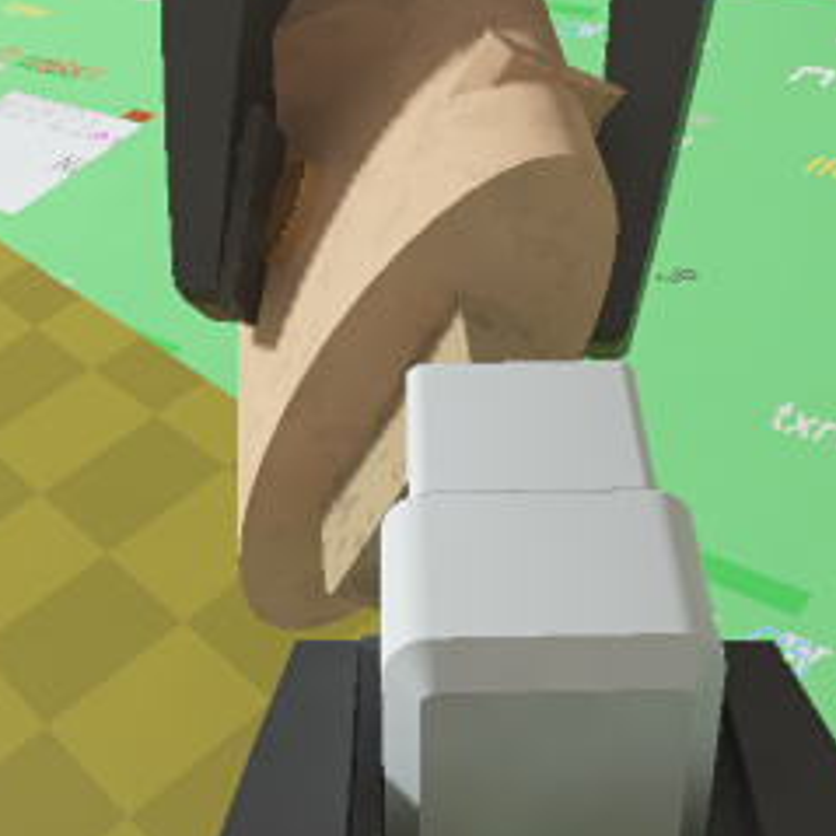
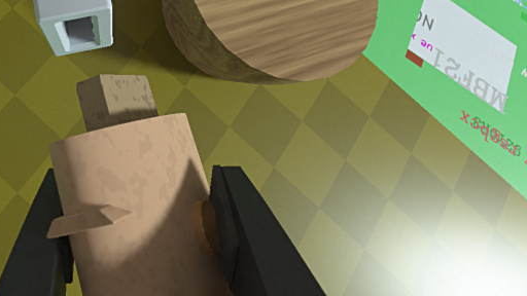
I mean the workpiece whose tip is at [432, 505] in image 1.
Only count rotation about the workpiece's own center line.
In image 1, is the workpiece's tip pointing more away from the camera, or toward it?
toward
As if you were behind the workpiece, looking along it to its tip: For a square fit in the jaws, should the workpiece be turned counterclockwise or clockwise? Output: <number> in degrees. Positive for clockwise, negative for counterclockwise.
+28
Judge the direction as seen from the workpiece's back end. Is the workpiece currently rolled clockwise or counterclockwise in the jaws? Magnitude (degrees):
28° counterclockwise
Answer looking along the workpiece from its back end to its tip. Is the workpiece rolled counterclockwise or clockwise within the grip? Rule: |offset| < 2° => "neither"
counterclockwise
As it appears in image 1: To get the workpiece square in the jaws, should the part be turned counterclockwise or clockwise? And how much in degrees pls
28° counterclockwise
